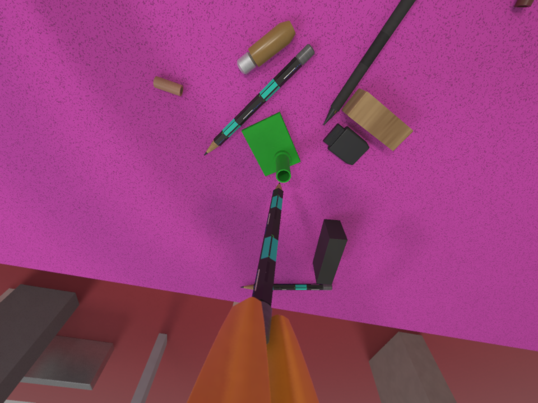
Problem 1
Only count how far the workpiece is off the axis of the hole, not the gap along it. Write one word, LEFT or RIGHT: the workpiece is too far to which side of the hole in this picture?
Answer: LEFT

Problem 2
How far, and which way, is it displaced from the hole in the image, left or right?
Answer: 3.7 mm left

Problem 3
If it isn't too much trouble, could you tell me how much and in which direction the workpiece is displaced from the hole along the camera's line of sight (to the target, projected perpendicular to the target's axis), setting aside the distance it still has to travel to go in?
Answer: 3.2 mm away from the camera

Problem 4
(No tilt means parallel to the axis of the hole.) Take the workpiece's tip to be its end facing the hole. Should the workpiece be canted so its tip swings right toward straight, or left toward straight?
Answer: Left

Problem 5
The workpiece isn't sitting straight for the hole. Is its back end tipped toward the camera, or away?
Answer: Toward
